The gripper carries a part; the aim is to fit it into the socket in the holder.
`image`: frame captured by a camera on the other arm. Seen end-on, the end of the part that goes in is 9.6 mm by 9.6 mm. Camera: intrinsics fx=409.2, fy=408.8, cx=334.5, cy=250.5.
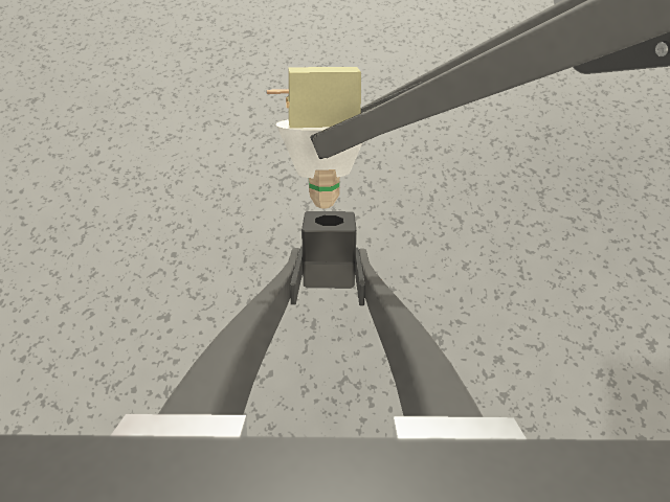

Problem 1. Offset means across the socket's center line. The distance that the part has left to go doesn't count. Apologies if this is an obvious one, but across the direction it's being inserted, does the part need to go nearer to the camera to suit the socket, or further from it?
further

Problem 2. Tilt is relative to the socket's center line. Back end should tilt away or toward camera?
away

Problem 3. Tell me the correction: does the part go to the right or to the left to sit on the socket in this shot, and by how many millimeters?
To the right, 2 millimeters

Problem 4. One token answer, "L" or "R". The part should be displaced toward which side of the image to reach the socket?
R
